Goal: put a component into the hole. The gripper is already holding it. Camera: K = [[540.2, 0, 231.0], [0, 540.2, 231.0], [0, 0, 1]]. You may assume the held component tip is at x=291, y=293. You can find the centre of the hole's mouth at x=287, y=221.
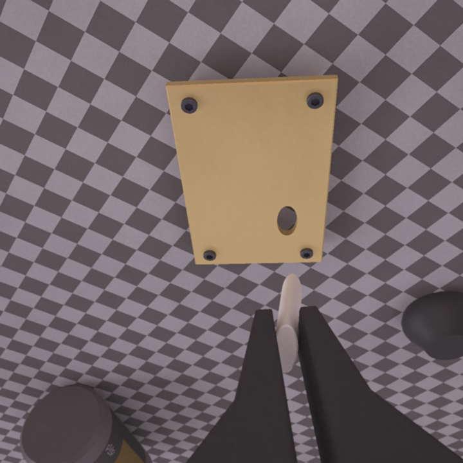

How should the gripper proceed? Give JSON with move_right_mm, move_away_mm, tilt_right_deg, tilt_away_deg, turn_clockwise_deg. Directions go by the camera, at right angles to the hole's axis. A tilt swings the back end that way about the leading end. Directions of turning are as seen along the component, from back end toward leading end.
{"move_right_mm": 0.0, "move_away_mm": -0.8, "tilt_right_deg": 4, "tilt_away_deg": 29, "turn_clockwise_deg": -2}
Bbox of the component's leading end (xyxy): [281, 273, 301, 313]
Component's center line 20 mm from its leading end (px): x=288, y=325
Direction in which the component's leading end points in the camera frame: [0.15, -0.29, 0.95]
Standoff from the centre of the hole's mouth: 28.2 mm
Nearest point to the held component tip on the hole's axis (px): x=291, y=291
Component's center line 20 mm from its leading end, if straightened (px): x=295, y=355
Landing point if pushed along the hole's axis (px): x=287, y=222
